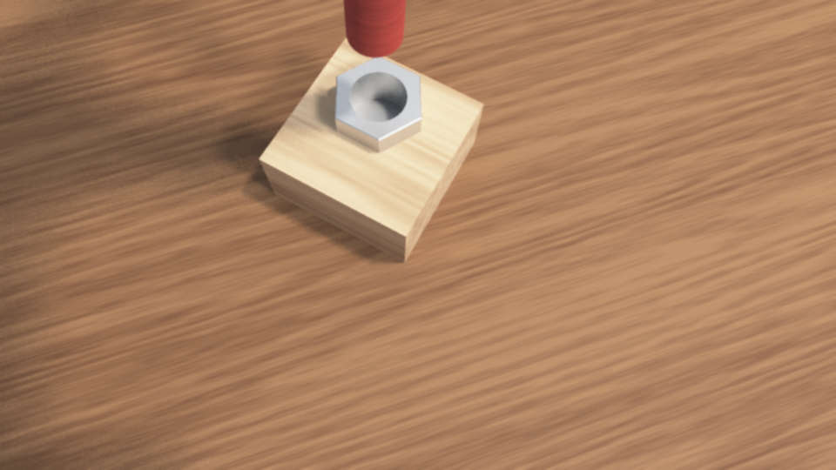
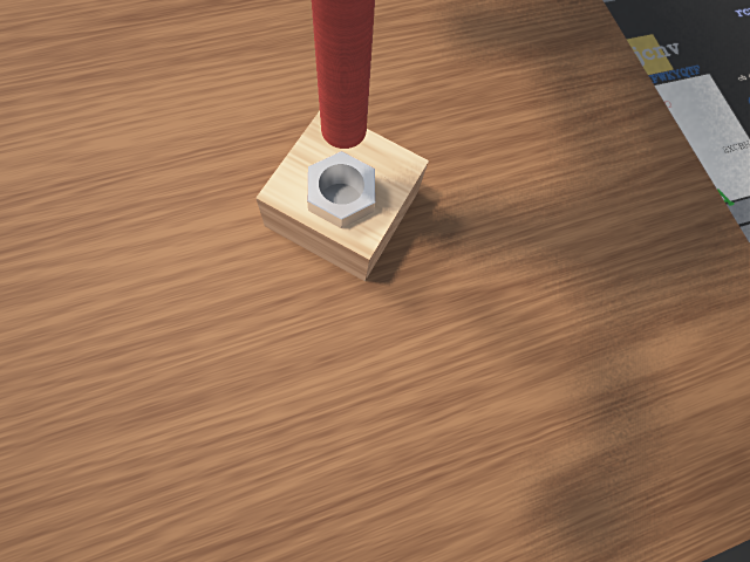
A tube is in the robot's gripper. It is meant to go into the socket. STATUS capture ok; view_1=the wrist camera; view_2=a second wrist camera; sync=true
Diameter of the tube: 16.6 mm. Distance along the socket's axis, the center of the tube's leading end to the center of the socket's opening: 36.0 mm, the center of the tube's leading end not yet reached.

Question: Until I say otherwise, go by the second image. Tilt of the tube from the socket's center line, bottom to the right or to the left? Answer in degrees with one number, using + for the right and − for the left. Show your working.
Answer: Bottom at (343, 129)
50 mm back along its center line: (343, 12)
If it were straight, that would be at (348, 14)
The difference has a component of 4.8 px to the left
At about 3.74 px/mm, that's 4.8 / 3.74 = 1.3 mm
Its rear end leans asin(1.3 / 50) = 1° that way, so its bottom points to the right
=> +1

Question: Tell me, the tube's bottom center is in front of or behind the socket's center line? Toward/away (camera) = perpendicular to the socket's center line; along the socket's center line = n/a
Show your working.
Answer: The second image: bottom at (343, 129), socket at (341, 183)
The first image: bottom at (374, 33), socket at (378, 96)
Let g be the gap along the axis, d the offset away from the second image's camera, and s the offset to the right in the second image
s ≈ 0.2 mm
In the second image it looks 19.6 mm out along the axis: 0.5 g + 0.87 d = 19.6
In the first image it looks 17.8 mm out along the axis: 0.54 g - 0.84 d + 0.05 s = 17.8
Solving: g = 35.9 mm, d = 1.9 mm
=> Behind

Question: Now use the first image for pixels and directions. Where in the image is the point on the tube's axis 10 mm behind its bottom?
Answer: (374, 10)

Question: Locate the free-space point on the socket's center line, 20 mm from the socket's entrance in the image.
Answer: (377, 61)

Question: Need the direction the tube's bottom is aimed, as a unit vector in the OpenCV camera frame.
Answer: [-0.06, 0.33, 0.94]

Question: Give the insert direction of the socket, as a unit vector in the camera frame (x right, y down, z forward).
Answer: [-0.03, 0.35, 0.94]

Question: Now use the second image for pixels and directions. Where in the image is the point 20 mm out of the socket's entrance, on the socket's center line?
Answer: (342, 158)

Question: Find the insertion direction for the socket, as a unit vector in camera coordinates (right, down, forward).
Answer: [-0.08, 0.32, 0.94]

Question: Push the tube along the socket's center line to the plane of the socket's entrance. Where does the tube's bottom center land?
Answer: (342, 180)

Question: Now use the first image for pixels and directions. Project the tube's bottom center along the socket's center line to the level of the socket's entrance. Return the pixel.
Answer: (377, 101)
